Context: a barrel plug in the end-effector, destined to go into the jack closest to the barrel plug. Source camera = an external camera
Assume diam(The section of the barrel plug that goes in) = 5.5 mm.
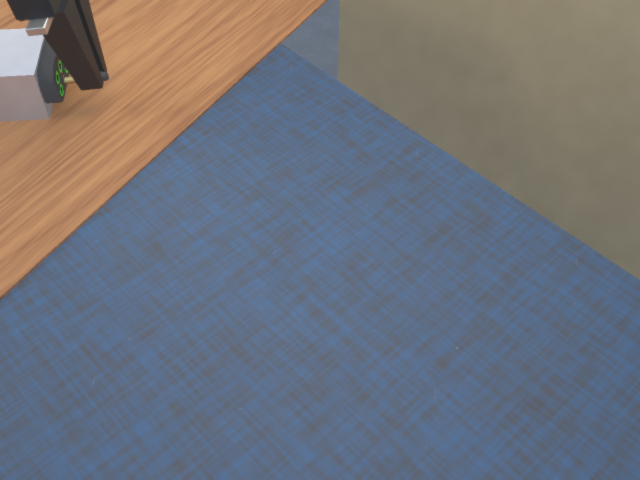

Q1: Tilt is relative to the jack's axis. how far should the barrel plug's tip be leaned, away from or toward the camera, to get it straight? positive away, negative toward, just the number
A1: -7.7°
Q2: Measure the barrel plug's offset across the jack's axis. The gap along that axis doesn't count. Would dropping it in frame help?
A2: No
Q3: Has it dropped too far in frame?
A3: Yes
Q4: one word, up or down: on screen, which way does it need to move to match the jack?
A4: up
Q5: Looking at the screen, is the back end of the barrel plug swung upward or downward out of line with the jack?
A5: upward
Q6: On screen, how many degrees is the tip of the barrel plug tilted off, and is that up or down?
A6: 2.9°, down
